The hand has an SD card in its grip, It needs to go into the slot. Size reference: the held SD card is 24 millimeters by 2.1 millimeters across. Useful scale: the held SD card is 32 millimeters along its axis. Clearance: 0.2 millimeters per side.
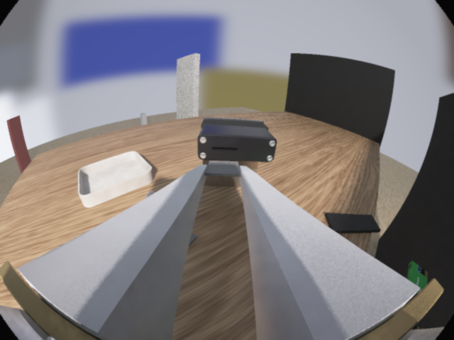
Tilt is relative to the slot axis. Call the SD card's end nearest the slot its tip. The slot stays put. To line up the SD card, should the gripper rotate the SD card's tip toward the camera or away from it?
Rotate the tip 11° toward the camera.
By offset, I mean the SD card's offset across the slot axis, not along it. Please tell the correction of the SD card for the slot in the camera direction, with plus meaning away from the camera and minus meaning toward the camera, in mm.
-4.3 mm
